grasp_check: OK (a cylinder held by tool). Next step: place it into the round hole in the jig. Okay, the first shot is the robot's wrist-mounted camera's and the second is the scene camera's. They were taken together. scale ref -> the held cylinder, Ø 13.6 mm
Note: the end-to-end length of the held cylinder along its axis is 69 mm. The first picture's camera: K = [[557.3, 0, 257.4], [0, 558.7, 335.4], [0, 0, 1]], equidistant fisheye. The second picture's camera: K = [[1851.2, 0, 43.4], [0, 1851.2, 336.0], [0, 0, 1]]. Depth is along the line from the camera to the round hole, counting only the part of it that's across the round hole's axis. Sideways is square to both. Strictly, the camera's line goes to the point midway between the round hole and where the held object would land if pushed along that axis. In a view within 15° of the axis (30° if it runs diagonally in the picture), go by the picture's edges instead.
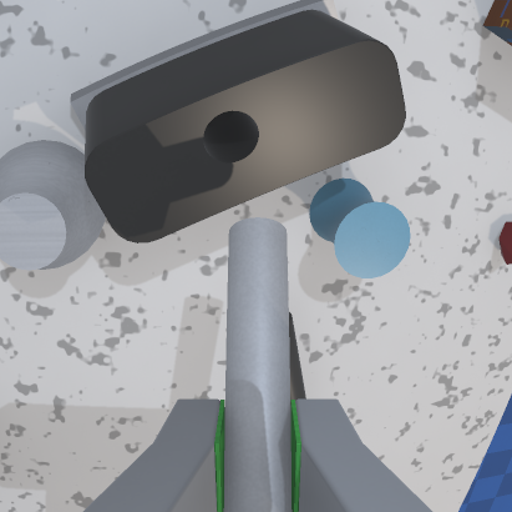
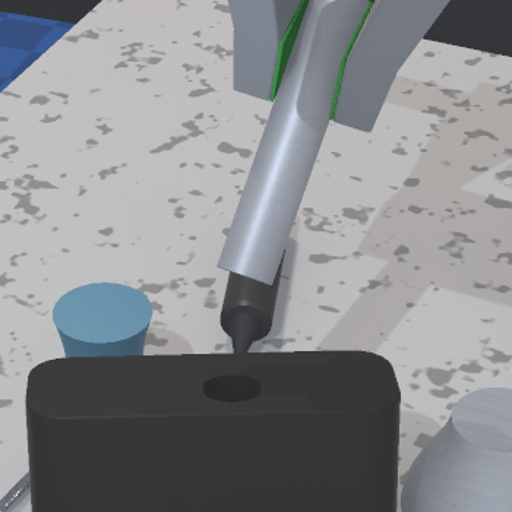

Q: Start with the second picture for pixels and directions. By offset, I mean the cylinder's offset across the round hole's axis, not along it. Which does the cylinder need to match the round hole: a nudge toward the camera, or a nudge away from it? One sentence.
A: It needs a nudge toward the camera.
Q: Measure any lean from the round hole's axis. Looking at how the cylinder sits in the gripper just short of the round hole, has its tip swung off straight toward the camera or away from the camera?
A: Its tip has swung 24° toward the camera.
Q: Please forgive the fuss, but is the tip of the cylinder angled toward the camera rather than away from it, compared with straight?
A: Yes
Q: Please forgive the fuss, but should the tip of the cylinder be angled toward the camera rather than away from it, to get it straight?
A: No
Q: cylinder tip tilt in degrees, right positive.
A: -19
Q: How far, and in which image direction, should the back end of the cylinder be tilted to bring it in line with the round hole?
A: 19° to the left
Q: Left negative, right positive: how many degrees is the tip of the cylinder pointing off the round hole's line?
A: -19°
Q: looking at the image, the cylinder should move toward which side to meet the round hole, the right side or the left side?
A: the left side
